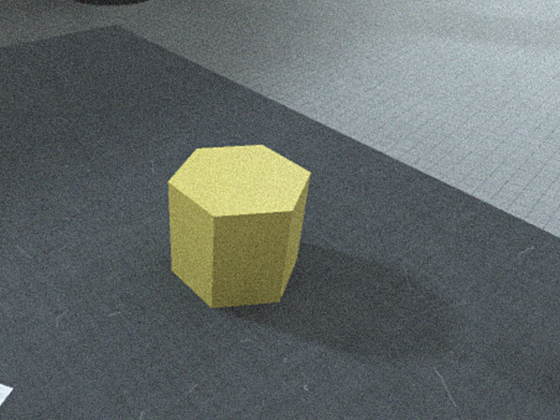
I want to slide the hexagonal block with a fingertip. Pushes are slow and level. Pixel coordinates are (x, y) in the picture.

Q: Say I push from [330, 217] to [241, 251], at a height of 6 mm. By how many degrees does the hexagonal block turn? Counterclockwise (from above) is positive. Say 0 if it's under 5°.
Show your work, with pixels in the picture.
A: In the picture, it goes mostly left.
The center of mass is at [237, 224]. Projected to the push's height, it's at [235, 254].
The push's line passes through the center of mass.
Pushing left, through the center of mass, slides it with almost no turn.
Answer: 0
